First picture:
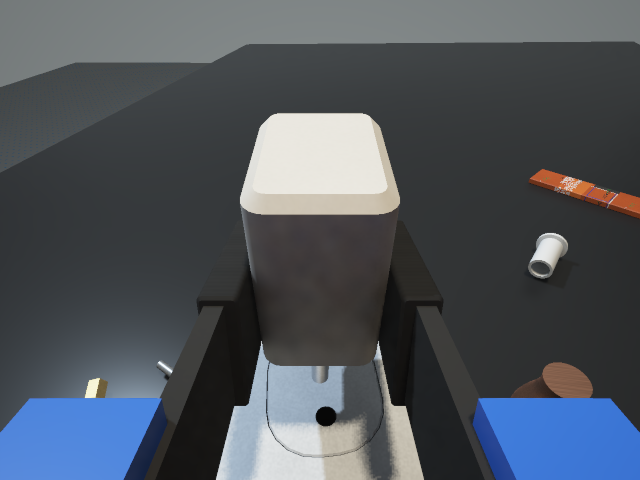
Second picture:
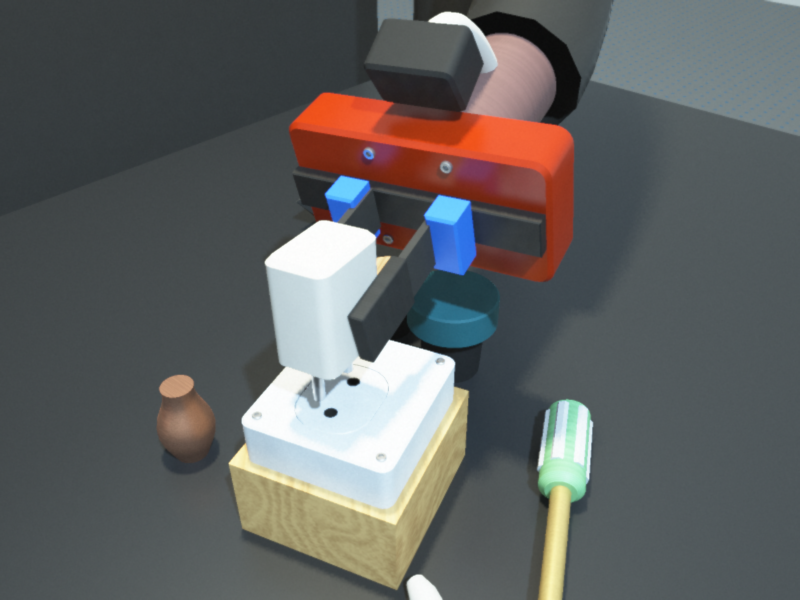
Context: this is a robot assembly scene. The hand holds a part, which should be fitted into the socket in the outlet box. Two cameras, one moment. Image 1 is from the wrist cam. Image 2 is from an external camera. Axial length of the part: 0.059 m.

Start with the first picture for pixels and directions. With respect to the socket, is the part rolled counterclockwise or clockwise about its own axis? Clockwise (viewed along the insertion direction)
clockwise
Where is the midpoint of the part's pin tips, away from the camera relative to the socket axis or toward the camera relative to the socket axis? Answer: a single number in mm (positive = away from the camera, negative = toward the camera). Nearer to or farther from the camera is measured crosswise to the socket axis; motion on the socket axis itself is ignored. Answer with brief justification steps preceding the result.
The first picture: tip at (319,345), socket at (322,384)
The second picture: tip at (334,384), socket at (342,396)
Let g be the gap along the axis, d the offset away from the first picture's camera, and s the offset to the right in the first picture
s ≈ 0.1 mm
In the first picture it looks 10.0 mm out along the axis: 0.55 g + 0.84 d = 10.0
In the second picture it looks 5.0 mm out along the axis: 0.73 g - 0.58 d + 0.36 s = 5.0
Solving: g = 10.7 mm, d = 4.9 mm
Answer: 4.9
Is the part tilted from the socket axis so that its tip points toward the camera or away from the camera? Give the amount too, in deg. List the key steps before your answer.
If it were straight, the part would be seen about 38° from end-on
It's seen about 35° from end-on
Its top leans 38 - 35 = 3° toward the camera, so its tip points away from the camera
Answer: away, 3°
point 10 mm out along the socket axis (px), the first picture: (321,362)
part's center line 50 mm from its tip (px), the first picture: (319,191)
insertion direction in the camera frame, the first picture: [0.05, 0.80, 0.60]
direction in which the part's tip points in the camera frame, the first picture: [0.00, 0.77, 0.64]
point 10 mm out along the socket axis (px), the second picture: (340,377)
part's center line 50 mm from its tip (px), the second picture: (323,268)
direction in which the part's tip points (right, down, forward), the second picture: [0.03, 0.85, 0.53]
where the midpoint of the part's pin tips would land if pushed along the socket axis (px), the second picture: (335,405)
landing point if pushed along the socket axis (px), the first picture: (321,368)
